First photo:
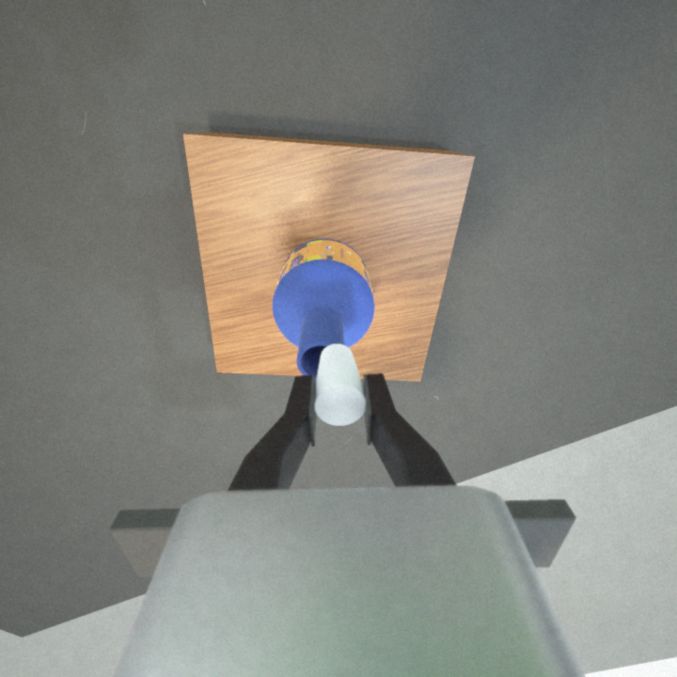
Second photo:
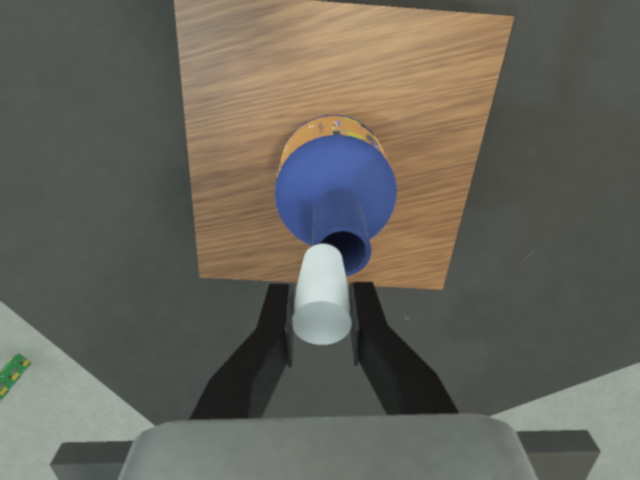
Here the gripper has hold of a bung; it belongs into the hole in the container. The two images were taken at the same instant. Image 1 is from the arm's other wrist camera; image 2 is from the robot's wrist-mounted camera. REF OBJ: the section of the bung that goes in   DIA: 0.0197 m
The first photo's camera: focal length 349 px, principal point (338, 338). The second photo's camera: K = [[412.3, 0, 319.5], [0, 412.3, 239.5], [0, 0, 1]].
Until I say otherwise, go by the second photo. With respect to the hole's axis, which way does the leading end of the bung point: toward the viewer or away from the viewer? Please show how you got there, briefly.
If it were straight, the bung would be seen about 32° from end-on
It's seen about 36° from end-on
Its rear end leans 36 - 32 = 4° away from the viewer, so its leading end points toward the viewer
=> toward
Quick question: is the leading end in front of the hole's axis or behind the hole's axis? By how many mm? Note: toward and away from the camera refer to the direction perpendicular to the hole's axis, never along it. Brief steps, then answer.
The second photo: leading end at (322, 259), hole at (342, 252)
The first photo: leading end at (336, 357), hole at (321, 362)
Let g be the gap along the axis, d the offset away from the second photo's camera, and s the offset to the right in the second photo
s ≈ -8.3 mm
In the second photo it looks 2.3 mm out along the axis: 0.52 g + 0.85 d + 0.04 s = 2.3
In the first photo it looks -2.6 mm out along the axis: 0.58 g - 0.81 d + 0.11 s = -2.6
Solving: g = 0.8 mm, d = 2.6 mm
=> 2.6 mm behind
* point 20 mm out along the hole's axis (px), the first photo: (319, 387)
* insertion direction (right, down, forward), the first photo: [-0.01, -0.52, 0.85]
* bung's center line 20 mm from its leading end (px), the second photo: (322, 290)
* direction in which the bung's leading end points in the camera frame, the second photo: [0.02, -0.55, 0.84]
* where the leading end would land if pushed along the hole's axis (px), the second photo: (322, 259)
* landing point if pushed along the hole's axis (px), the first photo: (336, 357)
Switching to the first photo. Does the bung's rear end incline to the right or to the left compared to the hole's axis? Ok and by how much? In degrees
2 degrees right
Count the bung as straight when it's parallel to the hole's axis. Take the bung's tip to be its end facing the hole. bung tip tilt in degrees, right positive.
-2
